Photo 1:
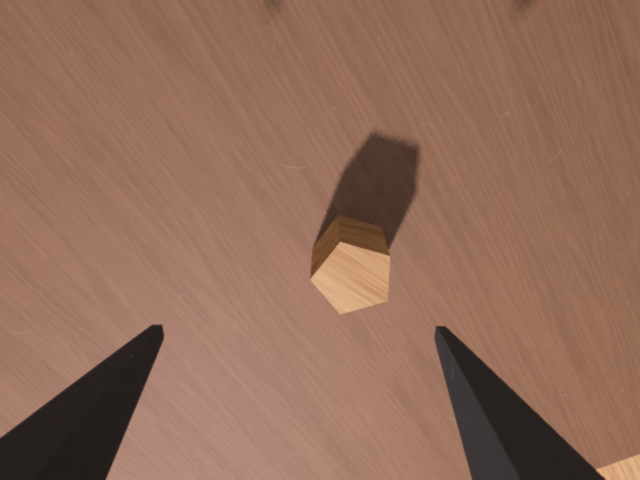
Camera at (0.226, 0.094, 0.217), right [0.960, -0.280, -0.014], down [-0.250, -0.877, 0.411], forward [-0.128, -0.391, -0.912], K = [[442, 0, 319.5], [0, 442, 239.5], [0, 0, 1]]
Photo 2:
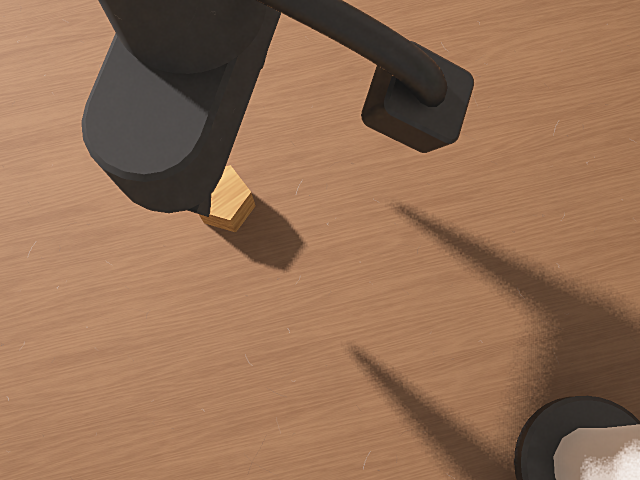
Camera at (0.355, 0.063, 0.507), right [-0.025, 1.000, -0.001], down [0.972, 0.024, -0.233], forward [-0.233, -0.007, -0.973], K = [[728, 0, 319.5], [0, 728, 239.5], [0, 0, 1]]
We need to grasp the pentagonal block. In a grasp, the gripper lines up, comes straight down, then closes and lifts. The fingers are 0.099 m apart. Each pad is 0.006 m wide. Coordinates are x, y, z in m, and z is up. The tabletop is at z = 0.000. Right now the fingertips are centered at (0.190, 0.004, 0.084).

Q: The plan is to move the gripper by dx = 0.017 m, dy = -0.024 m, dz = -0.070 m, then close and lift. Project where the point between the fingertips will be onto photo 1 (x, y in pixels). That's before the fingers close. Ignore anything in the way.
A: (351, 280)

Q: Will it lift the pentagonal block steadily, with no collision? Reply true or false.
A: true
